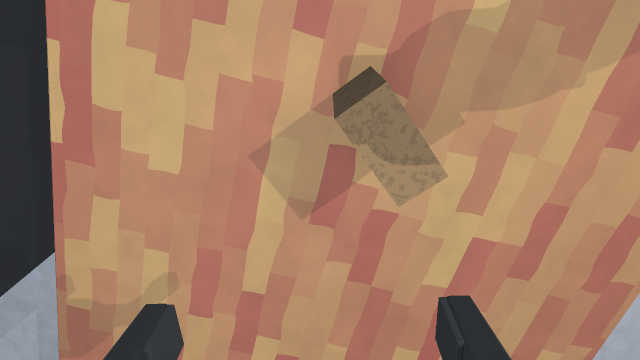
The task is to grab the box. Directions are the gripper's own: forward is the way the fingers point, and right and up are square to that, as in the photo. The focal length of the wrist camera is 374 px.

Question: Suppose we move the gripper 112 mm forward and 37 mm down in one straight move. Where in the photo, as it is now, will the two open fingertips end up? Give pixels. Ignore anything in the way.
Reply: [259, 235] and [383, 231]

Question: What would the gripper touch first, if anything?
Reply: Nothing

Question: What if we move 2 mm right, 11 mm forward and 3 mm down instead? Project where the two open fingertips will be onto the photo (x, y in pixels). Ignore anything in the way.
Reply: [200, 305] and [433, 299]
